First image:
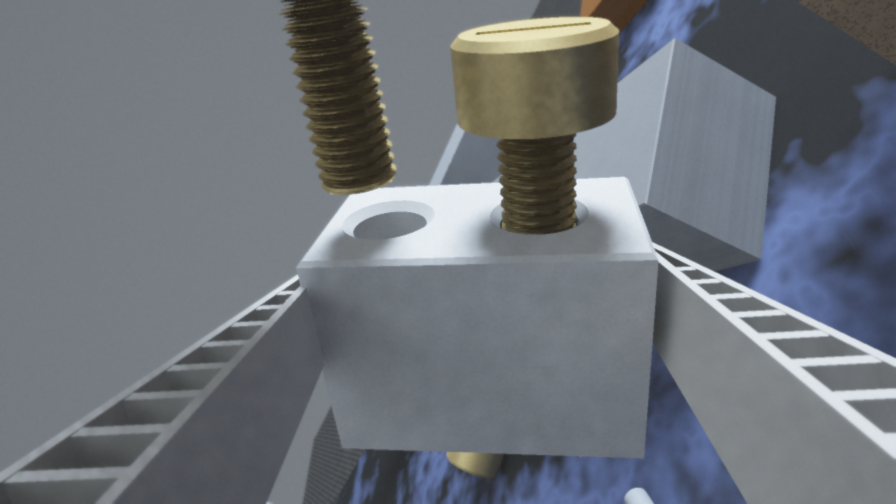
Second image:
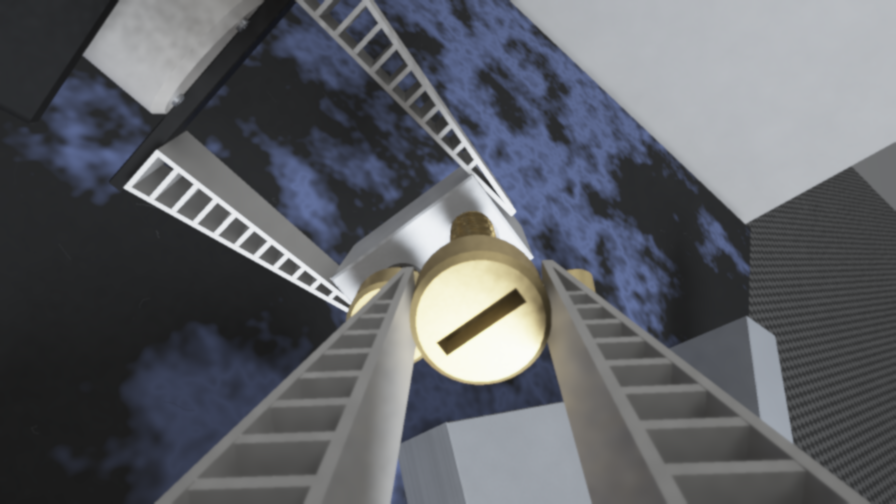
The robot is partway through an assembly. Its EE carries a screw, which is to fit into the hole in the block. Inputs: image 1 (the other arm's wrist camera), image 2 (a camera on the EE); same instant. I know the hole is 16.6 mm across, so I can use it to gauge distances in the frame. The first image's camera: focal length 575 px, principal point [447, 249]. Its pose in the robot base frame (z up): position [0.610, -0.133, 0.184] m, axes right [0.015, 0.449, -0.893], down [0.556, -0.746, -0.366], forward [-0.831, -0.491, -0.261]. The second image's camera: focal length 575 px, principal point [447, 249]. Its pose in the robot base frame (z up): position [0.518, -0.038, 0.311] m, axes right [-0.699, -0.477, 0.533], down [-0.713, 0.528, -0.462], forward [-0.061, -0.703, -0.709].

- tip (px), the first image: [359, 181]
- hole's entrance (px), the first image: [388, 218]
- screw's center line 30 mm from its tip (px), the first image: [326, 27]
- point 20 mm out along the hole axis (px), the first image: [374, 130]
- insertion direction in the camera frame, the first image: [0.10, 0.88, 0.46]
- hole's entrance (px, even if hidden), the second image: [472, 239]
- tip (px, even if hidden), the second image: [472, 231]
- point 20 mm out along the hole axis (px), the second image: [472, 255]
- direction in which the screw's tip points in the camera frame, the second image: [0.02, -0.25, 0.97]
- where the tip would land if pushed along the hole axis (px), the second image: [472, 224]
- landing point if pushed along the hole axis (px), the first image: [368, 228]
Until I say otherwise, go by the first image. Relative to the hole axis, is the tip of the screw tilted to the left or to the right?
right
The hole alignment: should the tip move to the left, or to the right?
right
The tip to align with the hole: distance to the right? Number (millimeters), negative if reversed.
5
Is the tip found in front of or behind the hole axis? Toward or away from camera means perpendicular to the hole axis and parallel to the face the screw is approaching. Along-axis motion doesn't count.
in front
